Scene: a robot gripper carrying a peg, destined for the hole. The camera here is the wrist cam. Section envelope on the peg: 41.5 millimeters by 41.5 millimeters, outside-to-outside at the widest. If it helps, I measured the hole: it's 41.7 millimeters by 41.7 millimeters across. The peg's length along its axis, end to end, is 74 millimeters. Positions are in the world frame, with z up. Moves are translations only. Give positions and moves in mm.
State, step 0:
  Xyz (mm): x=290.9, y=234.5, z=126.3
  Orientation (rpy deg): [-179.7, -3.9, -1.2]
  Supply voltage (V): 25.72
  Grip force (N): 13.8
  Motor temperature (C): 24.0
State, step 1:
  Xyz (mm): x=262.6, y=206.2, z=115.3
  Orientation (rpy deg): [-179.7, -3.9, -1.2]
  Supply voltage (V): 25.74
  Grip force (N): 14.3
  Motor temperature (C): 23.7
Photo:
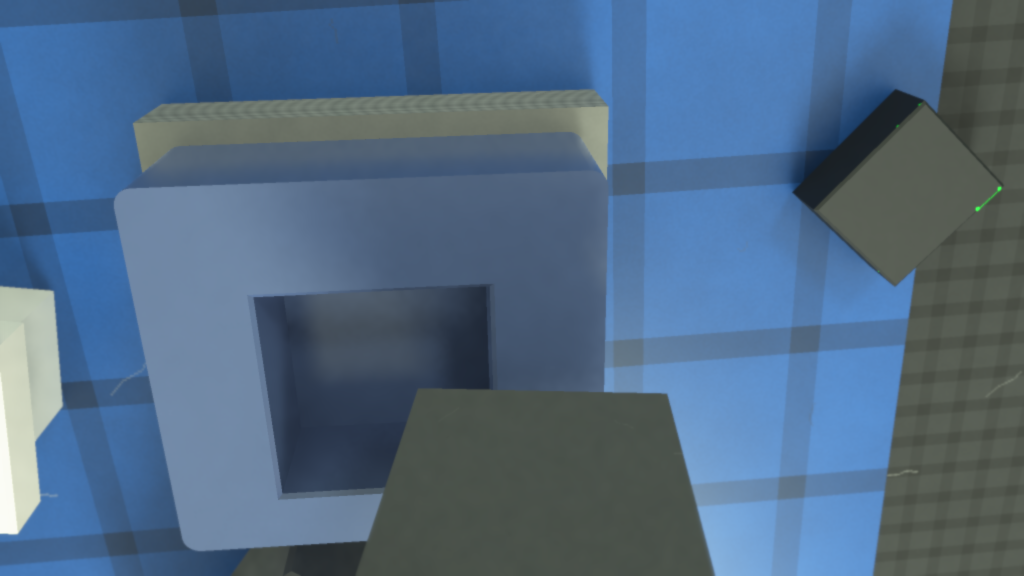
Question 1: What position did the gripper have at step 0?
x=290.9, y=234.5, z=126.3
